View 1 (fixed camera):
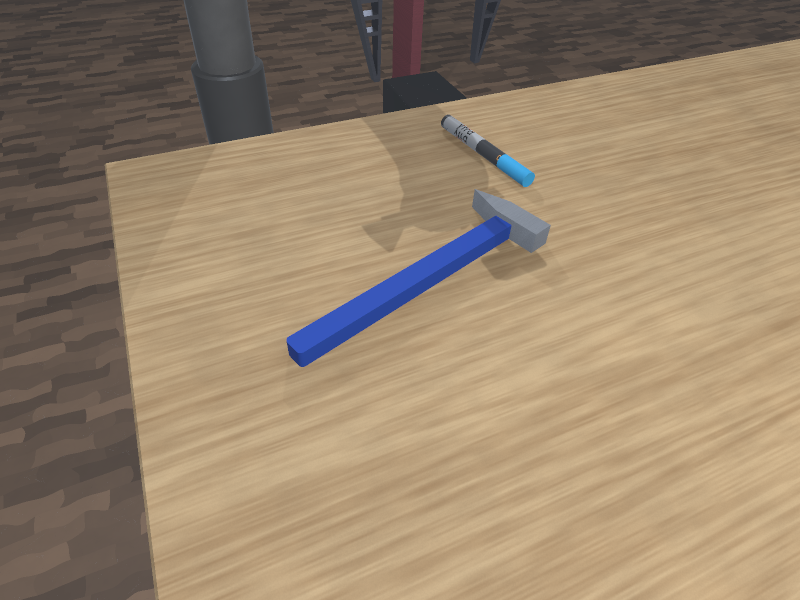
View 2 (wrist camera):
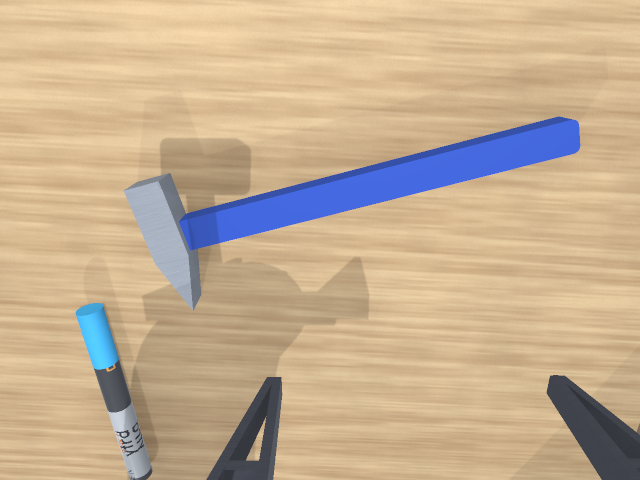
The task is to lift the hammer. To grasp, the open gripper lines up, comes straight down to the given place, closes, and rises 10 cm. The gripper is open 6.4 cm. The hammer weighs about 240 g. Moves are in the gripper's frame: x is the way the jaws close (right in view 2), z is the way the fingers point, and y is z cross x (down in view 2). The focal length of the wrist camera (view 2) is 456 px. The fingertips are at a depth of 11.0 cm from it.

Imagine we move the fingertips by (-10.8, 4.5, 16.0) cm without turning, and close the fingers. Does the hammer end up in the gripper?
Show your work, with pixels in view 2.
Open fingertips: (127, 274) and (233, 273)
Their height above the table: 1.2 cm
Way in: clear.
The fingers overlap it by 0.9 cm from their tips.
Width at the pads: 1.4 cm
Once gripped, the pads press on it about 15° from head-on.
Weight: about 240 g
Center of mass: (199, 225), 3.3 cm horizontally from the middle of where it's gripped
The pads can hold that.
Answer: Yes.
